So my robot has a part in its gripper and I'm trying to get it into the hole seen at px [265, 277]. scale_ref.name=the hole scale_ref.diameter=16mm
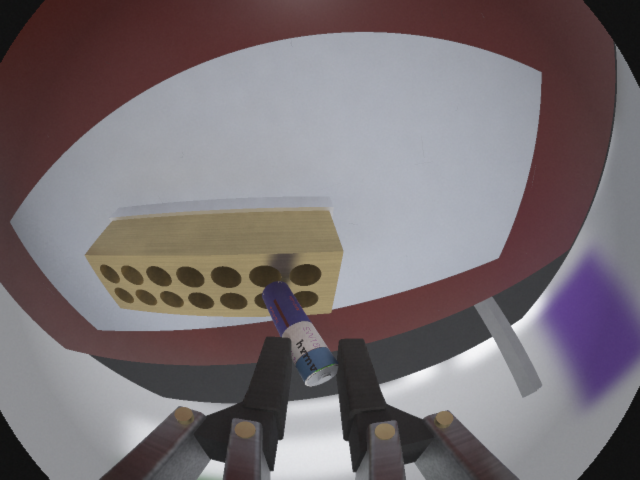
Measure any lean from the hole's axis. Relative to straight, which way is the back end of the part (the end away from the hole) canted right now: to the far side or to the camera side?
Camera side
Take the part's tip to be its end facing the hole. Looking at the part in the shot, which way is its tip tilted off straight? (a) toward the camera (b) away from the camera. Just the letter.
b
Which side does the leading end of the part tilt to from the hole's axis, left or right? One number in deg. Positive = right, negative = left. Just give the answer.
-18.2
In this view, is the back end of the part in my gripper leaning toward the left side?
No
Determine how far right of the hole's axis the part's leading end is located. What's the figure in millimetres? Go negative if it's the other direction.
5.3
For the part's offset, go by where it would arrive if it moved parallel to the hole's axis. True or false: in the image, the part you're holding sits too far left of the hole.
False
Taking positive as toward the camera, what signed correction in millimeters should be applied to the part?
+6.3 mm
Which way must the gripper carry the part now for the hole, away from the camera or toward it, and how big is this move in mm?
Toward the camera, 6.3 mm.
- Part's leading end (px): [275, 292]
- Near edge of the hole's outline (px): [265, 265]
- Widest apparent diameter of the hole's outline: 32 px
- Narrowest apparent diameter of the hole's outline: 22 px
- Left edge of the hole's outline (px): [249, 276]
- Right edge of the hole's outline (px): [281, 277]
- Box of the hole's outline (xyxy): [248, 265, 281, 287]
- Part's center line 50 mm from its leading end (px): [323, 376]
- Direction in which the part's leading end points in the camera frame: [-0.45, -0.44, 0.78]
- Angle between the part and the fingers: 33.2°
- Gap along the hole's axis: 4.2 mm
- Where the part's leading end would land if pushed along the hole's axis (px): [275, 285]
